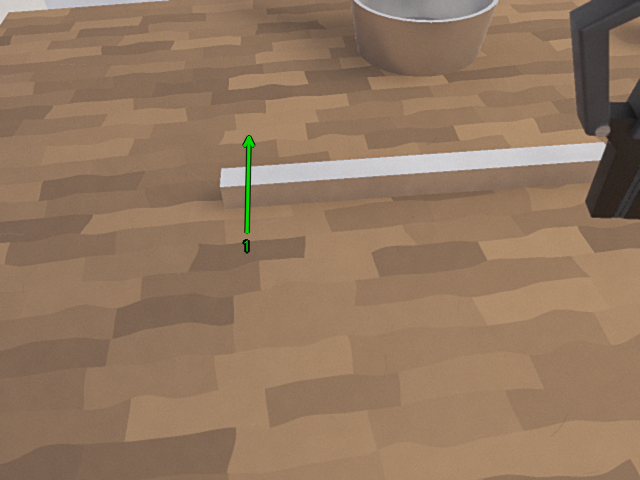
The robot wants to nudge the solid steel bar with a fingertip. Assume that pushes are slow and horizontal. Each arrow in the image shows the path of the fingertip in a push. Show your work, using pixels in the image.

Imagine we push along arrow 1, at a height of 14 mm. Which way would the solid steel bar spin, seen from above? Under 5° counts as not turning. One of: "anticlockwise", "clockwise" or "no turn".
Center of mass: (416, 175)
Path: (247, 232) to (249, 137)
Looking along the push, its line passes 117 mm left of the center of mass.
Pushing on the left turns it clockwise.
Answer: clockwise
